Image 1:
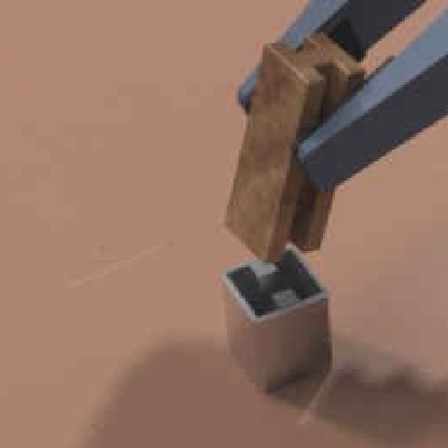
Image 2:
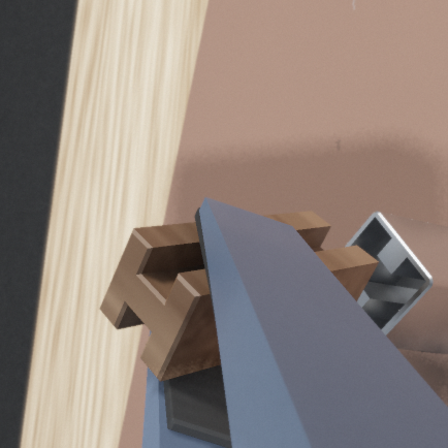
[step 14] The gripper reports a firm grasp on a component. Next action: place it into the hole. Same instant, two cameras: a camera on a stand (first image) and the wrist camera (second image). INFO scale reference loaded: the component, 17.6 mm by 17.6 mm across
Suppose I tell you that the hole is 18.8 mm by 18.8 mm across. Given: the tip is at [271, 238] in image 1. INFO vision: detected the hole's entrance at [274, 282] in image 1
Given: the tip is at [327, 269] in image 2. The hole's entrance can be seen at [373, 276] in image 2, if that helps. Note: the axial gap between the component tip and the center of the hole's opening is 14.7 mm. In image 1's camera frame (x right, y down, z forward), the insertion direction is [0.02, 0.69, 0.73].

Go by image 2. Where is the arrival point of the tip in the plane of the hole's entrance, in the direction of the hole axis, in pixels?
[375, 277]
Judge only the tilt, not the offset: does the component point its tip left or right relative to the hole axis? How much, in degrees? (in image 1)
15° left
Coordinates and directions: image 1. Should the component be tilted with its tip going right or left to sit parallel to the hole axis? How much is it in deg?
15° right
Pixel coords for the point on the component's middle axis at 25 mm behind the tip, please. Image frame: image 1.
[291, 157]
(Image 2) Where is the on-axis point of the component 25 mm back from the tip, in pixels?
[253, 282]
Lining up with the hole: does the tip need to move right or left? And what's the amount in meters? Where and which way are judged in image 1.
0.0003 m left
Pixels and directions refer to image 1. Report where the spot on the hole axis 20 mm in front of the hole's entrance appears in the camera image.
[269, 224]
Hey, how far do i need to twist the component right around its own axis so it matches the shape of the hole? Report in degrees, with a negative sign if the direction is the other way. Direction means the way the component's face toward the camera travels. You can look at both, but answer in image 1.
-10
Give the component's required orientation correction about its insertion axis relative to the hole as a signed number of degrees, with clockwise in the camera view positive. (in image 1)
10°
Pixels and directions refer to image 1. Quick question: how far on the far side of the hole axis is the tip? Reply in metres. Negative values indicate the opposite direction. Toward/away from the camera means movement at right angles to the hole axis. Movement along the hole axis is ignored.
0.0005
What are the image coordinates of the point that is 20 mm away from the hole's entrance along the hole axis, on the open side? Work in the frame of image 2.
[306, 265]
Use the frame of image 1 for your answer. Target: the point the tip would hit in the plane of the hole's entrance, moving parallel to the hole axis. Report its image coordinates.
[275, 281]
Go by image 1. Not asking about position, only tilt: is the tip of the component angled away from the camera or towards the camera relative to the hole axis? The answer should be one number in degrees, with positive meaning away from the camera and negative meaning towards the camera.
-5
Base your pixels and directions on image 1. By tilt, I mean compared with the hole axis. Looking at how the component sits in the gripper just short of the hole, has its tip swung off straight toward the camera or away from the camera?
Its tip has swung 5° toward the camera.
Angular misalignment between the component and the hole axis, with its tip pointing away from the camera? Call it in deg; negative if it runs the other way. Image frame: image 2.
12
